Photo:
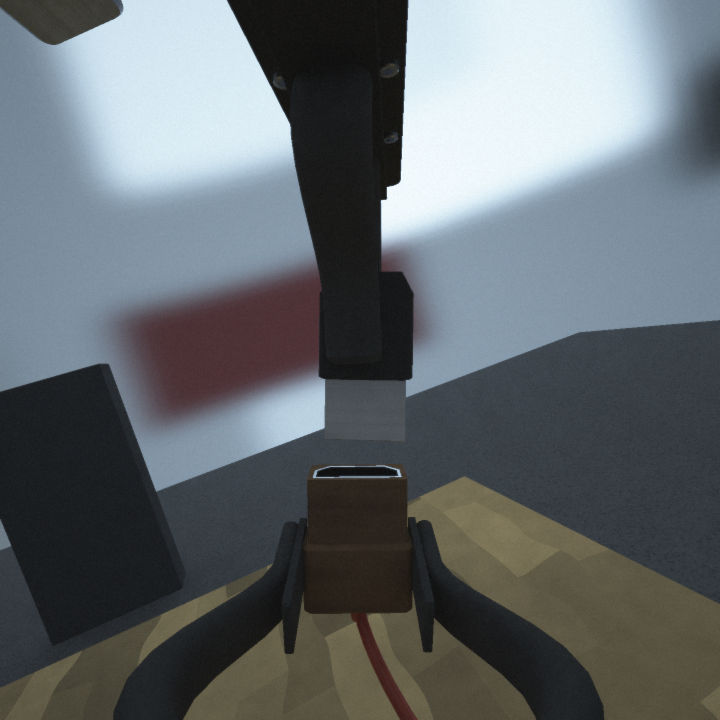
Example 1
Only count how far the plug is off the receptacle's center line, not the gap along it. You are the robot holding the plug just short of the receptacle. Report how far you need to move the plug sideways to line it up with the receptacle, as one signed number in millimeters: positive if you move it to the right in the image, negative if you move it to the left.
-2.4 mm
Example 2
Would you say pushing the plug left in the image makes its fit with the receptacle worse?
No
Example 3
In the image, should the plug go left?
Yes
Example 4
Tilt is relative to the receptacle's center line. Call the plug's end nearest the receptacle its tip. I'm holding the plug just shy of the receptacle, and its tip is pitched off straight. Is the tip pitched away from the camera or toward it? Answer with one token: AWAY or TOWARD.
TOWARD
